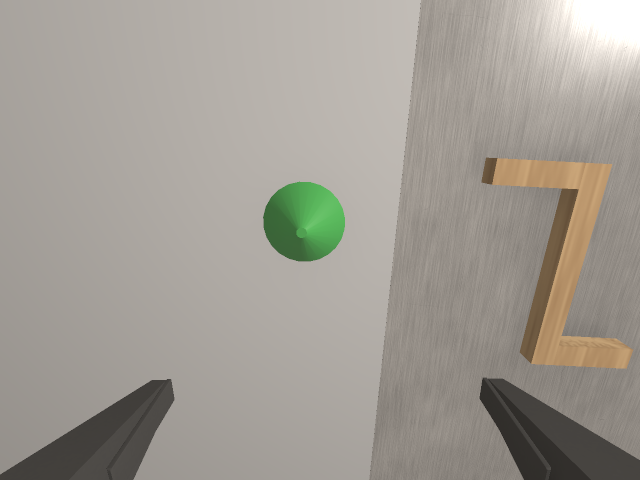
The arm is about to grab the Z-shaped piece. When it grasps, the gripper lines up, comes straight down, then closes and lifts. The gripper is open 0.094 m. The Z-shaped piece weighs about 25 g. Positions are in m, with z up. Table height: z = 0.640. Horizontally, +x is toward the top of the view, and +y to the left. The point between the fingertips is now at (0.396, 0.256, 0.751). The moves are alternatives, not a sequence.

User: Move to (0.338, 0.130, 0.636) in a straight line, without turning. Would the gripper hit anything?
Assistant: Yes.

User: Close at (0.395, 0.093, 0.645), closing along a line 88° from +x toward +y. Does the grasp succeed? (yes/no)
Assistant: yes

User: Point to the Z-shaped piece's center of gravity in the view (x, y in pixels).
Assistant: (560, 269)

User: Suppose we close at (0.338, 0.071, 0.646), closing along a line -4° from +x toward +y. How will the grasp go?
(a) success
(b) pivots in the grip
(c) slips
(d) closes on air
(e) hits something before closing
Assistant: a

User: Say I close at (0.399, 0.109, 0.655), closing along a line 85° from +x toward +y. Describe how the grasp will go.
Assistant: The fingers miss it, and close on air.
